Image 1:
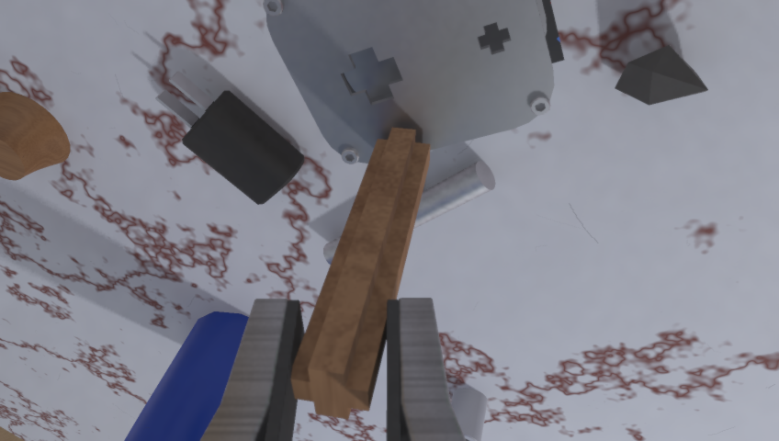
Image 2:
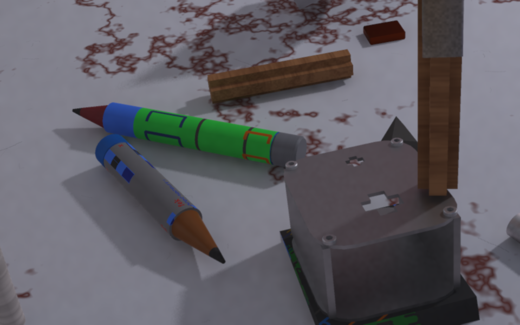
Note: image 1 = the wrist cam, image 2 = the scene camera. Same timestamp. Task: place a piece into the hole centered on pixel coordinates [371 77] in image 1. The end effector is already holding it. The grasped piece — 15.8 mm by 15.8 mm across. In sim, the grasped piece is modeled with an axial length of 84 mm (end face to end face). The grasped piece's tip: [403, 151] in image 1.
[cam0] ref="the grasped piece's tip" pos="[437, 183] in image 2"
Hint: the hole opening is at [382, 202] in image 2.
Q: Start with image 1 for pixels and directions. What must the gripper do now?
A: Swing the piece's rear end 2.3° right, pivoting on its tip. Turn it 21.7° counterclockwise, as seen from its rear end. Shift the piece 15 mm left and 19 mm closer to the camera. Then guide it straight in.
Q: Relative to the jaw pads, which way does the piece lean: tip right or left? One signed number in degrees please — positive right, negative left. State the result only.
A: 11.0
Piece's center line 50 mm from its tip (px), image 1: [367, 270]
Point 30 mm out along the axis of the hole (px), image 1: [350, 134]
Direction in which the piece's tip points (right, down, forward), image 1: [0.19, -0.65, 0.74]
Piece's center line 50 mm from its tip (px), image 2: [439, 75]
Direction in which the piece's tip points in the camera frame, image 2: [0.11, 0.83, 0.55]
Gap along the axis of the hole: 3 mm
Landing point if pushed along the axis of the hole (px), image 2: [437, 189]
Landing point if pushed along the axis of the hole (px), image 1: [404, 146]
